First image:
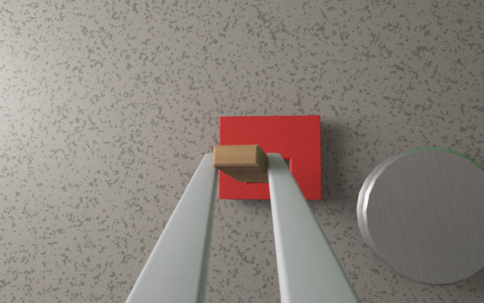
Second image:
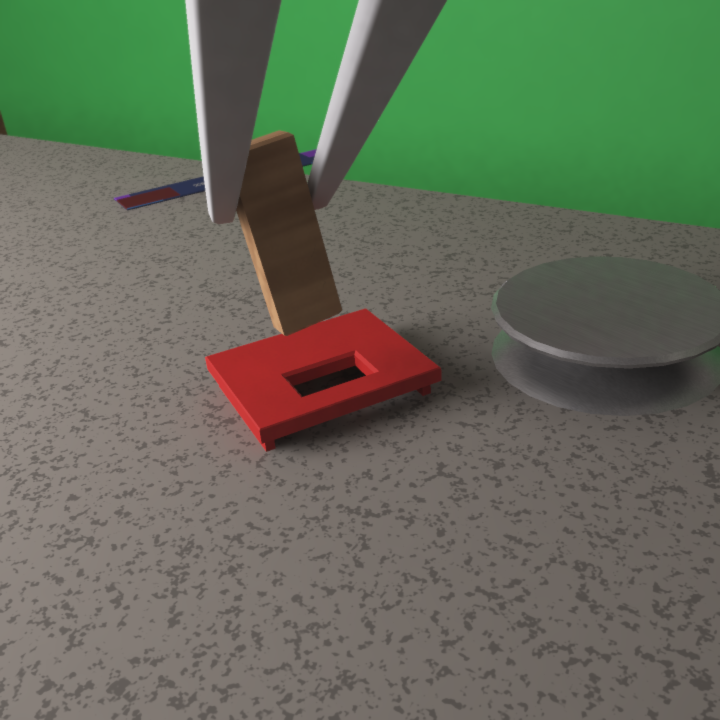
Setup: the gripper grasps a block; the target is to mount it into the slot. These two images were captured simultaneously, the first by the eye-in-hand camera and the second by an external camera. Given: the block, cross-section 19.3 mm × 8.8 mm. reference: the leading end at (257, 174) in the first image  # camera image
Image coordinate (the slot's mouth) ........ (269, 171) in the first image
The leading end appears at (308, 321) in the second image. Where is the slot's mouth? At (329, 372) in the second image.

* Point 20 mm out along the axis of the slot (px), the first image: (268, 170)
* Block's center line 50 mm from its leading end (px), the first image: (237, 157)
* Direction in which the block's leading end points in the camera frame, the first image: [0.21, 0.21, 0.96]
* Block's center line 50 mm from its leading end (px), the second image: (259, 158)
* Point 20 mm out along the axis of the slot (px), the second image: (323, 316)
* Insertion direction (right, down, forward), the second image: [0.08, 0.86, 0.50]
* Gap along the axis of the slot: 21 mm
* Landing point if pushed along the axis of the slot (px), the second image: (316, 381)
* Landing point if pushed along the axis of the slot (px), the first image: (259, 175)

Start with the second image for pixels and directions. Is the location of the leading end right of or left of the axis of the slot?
Left

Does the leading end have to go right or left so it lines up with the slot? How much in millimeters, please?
Right, 5 mm

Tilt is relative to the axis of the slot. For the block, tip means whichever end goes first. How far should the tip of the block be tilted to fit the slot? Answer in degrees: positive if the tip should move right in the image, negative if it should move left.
-9°

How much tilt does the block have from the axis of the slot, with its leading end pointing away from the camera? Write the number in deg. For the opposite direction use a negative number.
-4

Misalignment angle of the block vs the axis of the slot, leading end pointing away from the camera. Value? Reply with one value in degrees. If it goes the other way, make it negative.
-4

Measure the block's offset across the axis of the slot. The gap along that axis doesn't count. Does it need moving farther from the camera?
Yes.

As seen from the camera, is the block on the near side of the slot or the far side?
near

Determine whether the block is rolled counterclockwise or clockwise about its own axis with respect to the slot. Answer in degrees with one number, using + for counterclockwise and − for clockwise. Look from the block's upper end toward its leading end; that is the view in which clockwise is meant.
0

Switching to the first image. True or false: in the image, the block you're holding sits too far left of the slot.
True

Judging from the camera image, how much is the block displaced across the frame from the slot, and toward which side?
6 mm toward the left

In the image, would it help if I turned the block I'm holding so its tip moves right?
No

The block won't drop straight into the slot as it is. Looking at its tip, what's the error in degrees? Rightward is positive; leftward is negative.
+7°
